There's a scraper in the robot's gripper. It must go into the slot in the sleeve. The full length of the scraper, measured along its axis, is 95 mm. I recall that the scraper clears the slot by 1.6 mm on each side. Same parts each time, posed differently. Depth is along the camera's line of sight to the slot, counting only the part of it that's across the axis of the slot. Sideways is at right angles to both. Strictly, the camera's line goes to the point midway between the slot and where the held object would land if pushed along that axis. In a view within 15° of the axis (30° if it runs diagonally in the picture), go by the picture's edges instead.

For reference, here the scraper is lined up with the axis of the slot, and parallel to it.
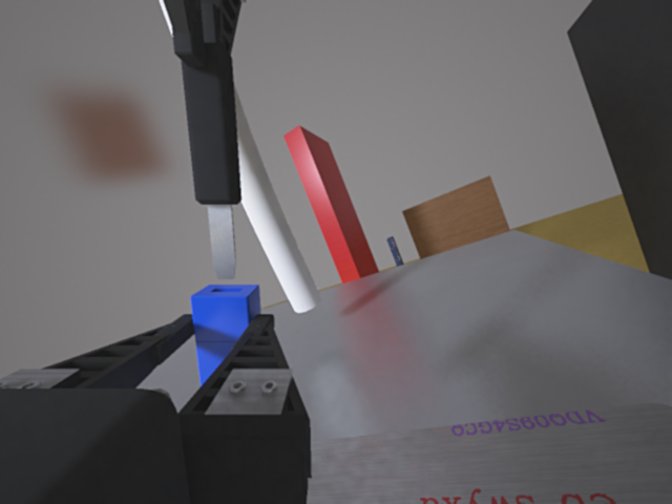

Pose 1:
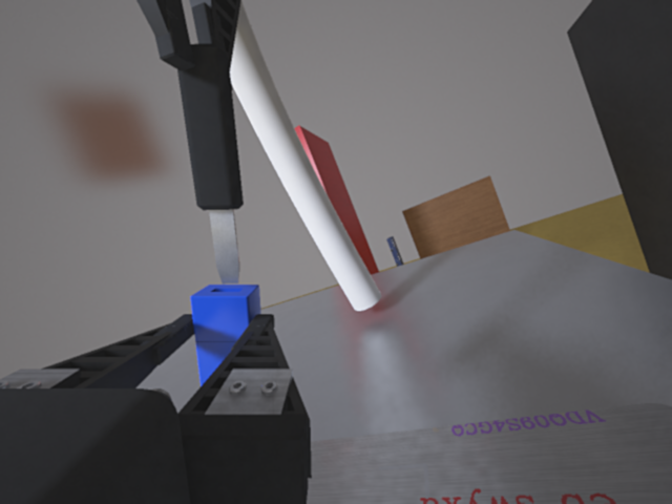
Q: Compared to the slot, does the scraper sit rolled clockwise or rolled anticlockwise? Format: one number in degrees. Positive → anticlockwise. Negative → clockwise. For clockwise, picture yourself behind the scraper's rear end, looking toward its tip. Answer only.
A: +1
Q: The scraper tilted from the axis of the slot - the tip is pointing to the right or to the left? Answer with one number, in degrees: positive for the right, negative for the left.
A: +2
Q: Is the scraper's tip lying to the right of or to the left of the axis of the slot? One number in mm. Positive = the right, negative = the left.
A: +1.7
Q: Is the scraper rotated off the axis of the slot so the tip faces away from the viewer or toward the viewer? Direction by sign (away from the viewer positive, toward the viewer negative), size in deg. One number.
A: +1
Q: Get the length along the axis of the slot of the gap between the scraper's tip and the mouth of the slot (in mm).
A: 3.2 mm

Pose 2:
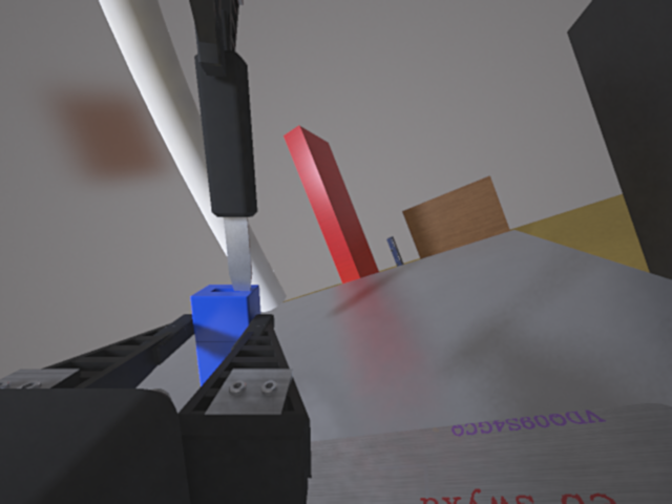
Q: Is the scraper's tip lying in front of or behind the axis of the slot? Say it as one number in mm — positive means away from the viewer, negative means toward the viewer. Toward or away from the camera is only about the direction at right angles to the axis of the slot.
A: -4.4
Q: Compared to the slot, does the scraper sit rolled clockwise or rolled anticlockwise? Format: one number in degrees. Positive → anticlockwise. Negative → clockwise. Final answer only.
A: -2
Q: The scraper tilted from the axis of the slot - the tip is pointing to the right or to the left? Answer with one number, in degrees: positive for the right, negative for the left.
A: +1
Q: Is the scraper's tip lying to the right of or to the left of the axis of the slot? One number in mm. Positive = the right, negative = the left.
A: +6.5
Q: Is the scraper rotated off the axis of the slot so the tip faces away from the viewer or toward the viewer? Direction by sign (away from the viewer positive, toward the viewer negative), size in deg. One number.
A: +2
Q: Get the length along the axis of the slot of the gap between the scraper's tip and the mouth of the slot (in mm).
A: 0.2 mm

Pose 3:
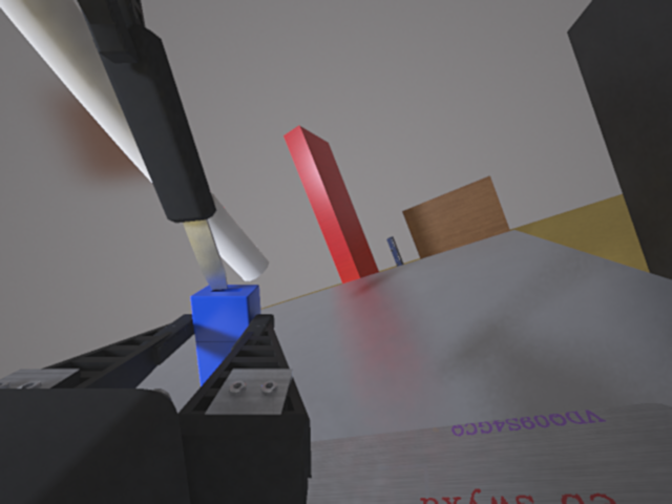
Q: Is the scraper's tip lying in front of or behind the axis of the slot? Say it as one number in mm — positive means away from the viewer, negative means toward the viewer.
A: +1.5
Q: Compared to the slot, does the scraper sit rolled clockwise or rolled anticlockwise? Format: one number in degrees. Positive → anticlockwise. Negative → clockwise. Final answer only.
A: -3
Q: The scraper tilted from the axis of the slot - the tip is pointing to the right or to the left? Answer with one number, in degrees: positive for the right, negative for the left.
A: +12
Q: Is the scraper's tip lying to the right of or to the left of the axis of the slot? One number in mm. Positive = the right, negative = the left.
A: -3.0
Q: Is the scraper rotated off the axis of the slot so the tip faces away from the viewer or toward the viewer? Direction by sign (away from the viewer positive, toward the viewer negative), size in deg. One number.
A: +10
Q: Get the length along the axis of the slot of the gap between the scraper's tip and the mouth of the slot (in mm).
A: 0.6 mm

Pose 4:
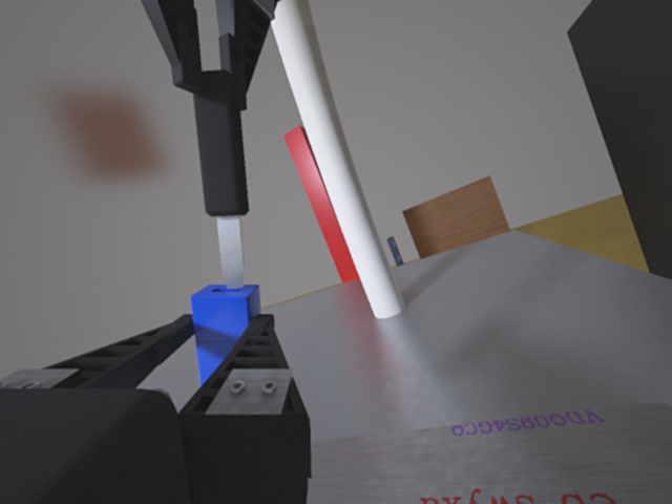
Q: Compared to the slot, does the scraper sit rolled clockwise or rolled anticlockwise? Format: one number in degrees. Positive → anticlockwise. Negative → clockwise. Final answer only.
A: -1
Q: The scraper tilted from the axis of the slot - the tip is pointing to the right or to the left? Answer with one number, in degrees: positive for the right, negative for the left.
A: +1
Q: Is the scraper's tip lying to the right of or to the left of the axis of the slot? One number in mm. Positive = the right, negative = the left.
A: +3.6
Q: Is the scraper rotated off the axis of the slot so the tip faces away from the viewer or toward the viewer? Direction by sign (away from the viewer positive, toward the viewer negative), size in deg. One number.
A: -6
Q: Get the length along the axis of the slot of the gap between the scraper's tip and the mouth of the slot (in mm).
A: 0.4 mm

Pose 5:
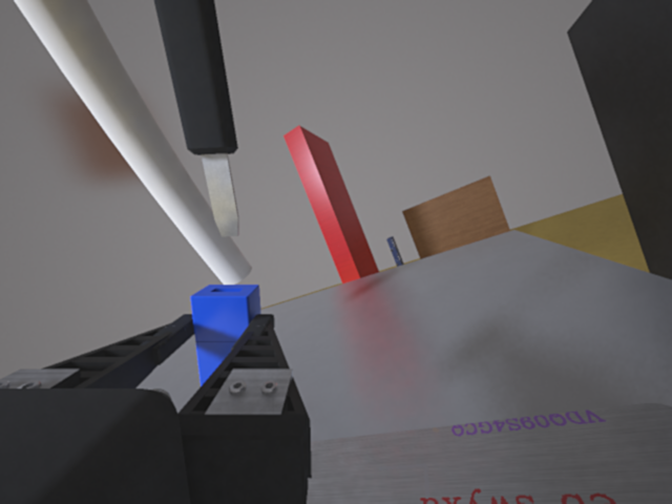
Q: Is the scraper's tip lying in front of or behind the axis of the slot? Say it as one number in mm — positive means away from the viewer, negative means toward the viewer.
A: -2.5
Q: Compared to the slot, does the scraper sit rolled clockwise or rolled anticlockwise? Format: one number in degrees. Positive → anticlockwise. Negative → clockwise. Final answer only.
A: -1
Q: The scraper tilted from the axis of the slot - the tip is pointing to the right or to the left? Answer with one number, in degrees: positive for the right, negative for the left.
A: +6
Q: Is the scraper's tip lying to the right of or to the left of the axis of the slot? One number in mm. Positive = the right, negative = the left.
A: +3.2
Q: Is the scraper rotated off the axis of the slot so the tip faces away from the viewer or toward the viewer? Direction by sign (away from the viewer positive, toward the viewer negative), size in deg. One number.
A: +7
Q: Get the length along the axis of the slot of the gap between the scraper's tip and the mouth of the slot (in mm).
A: 25.6 mm

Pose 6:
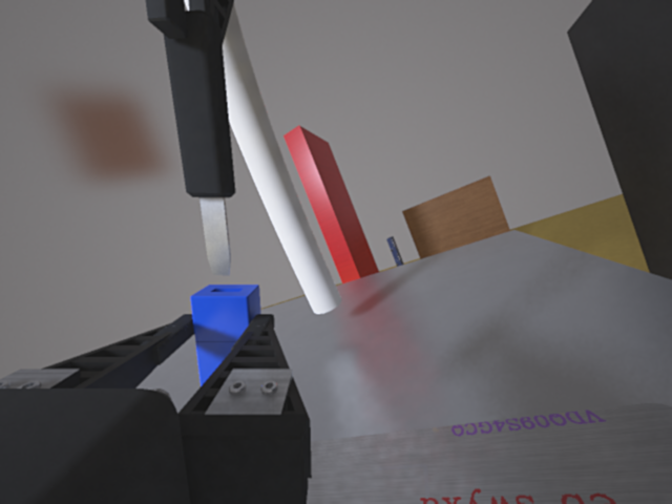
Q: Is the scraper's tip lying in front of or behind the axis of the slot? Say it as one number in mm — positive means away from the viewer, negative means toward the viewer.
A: -3.2
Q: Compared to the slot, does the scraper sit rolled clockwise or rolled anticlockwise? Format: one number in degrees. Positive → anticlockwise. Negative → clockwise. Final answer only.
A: -6
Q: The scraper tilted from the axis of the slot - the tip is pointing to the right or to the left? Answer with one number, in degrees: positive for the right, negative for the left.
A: +1
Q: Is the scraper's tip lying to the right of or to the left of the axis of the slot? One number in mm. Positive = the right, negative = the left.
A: -1.8
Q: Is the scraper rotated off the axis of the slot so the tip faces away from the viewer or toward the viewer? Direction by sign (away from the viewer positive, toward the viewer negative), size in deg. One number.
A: +5
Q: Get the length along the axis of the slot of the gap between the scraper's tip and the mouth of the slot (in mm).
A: 8.4 mm

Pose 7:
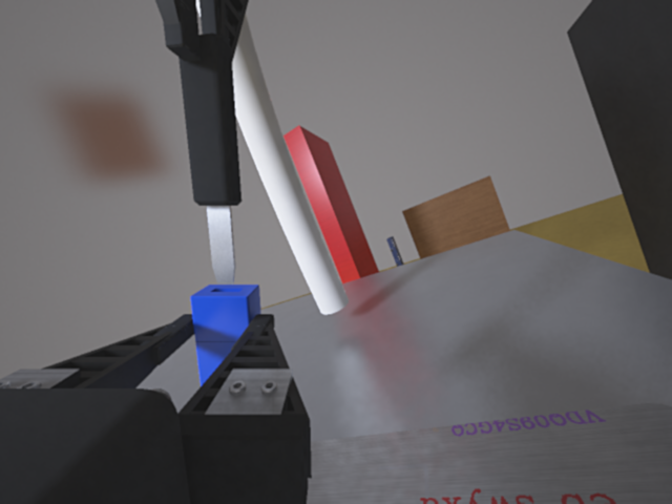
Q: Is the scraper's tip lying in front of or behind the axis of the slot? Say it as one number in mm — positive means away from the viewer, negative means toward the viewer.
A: -5.7
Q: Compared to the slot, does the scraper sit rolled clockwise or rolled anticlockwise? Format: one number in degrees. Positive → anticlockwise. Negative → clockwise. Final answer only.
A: -8
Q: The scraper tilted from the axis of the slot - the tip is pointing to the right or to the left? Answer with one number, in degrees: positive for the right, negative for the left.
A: 0
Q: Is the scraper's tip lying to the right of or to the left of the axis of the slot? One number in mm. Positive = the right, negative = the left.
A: -0.4
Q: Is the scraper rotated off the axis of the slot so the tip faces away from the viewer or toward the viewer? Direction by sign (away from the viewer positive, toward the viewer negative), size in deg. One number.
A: 0
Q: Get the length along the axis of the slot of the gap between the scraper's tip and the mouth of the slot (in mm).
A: 4.7 mm
